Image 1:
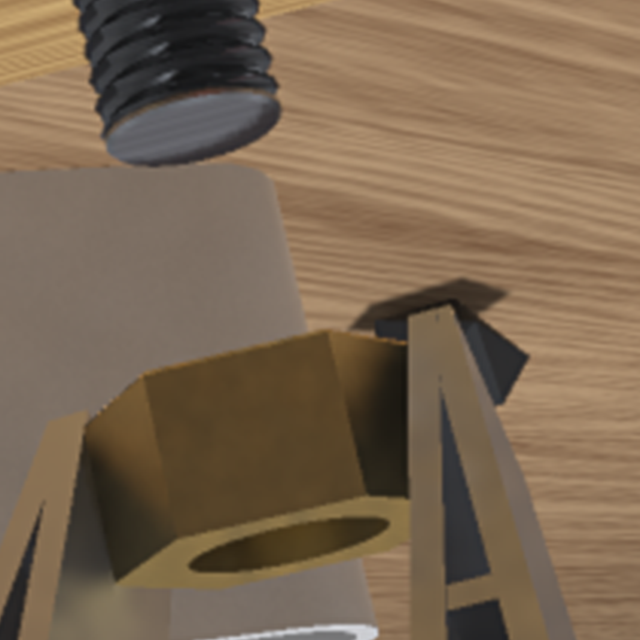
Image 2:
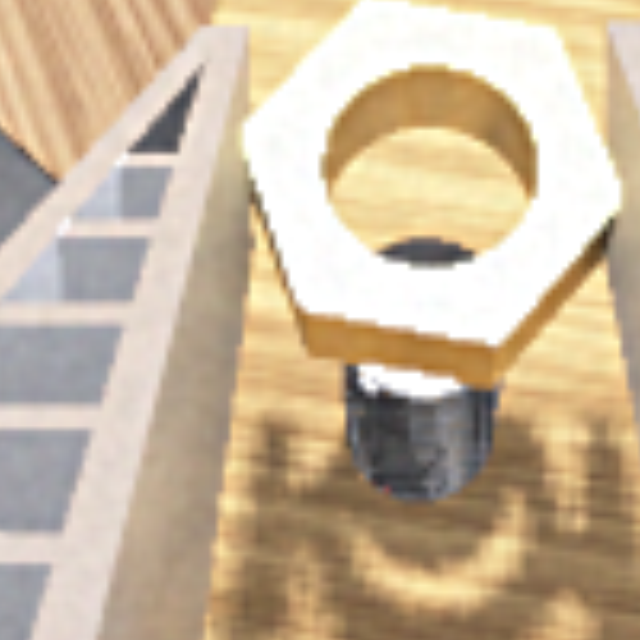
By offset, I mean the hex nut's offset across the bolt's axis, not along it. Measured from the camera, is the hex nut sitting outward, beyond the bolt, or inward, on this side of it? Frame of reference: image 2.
Outward
